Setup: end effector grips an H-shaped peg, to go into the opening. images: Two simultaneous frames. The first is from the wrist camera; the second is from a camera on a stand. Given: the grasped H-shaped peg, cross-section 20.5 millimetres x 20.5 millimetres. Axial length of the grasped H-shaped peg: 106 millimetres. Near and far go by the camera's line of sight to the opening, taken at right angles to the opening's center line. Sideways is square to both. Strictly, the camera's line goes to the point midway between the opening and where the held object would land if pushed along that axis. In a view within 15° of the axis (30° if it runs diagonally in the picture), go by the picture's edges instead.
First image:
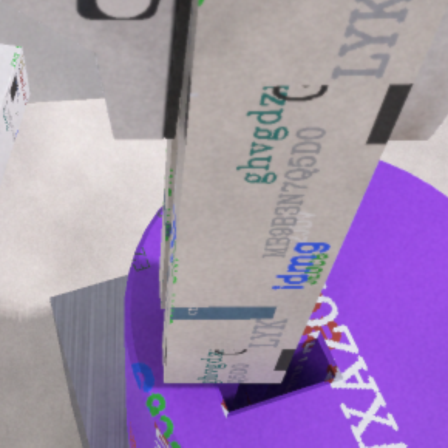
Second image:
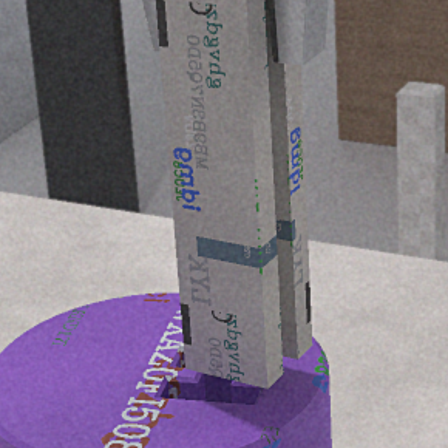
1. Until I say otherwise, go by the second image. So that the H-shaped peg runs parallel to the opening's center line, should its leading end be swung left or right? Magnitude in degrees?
0.0°

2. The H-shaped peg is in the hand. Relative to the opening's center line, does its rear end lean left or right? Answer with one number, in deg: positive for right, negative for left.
0.0

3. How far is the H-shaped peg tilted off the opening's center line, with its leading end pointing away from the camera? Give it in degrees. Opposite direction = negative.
0.0

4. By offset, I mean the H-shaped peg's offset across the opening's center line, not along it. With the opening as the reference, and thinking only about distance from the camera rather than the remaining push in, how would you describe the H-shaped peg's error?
Closer to the camera than the target

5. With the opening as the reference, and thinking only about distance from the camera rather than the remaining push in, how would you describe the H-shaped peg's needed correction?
Further from the camera

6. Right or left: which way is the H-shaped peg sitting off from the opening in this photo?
right

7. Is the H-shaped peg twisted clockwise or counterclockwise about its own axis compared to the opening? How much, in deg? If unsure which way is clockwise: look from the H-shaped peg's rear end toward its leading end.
clockwise, 16.8°

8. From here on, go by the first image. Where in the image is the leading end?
[217, 326]

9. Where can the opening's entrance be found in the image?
[259, 338]

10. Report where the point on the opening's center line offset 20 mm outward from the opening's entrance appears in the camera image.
[274, 294]

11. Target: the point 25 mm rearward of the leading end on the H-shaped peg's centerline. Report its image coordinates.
[230, 266]

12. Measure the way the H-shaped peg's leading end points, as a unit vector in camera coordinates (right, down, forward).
[0.04, 0.63, 0.78]

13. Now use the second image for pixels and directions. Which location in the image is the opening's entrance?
[216, 374]

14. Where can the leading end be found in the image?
[249, 357]

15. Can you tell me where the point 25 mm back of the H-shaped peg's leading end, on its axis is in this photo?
[243, 256]

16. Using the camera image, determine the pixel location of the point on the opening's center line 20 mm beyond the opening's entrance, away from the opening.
[211, 296]

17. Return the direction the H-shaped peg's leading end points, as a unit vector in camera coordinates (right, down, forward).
[0.11, 0.88, 0.47]

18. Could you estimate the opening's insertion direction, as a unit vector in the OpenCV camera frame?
[0.11, 0.88, 0.47]

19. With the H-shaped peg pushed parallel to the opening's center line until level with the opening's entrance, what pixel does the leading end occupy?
[250, 382]

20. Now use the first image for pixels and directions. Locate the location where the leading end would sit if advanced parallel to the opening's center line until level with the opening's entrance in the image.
[214, 339]

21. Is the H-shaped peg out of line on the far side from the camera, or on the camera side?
On the camera side, 3 mm.

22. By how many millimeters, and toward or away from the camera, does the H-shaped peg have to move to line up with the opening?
3 mm away from the camera.
